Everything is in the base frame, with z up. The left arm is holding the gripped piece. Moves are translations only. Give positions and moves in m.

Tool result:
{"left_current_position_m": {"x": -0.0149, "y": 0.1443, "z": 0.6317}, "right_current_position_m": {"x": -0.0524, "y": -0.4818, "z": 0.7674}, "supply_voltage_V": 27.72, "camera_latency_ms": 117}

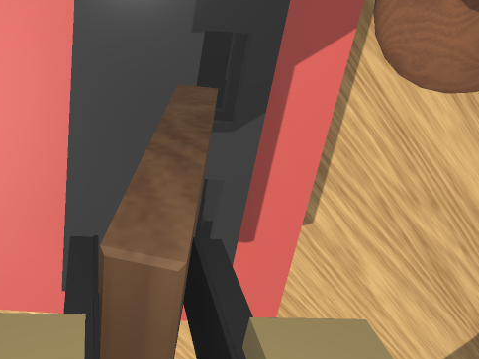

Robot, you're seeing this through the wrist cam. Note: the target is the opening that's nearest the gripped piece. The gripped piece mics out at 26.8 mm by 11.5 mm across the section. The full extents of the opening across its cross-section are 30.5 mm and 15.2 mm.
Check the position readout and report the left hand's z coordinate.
0.6317
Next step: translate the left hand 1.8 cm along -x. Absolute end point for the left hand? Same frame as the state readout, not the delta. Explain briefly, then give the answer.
Now at {"x": -0.0149, "y": 0.1443, "z": 0.6317}
Move by {"x": -0.0180, "y": 0.0000, "z": 0.0000}
x: -0.0149 - 0.0180 = -0.0329
y: 0.1443 + 0.0000 = 0.1443
z: 0.6317 + 0.0000 = 0.6317
Final answer: {"x": -0.0329, "y": 0.1443, "z": 0.6317}
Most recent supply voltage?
27.72 V
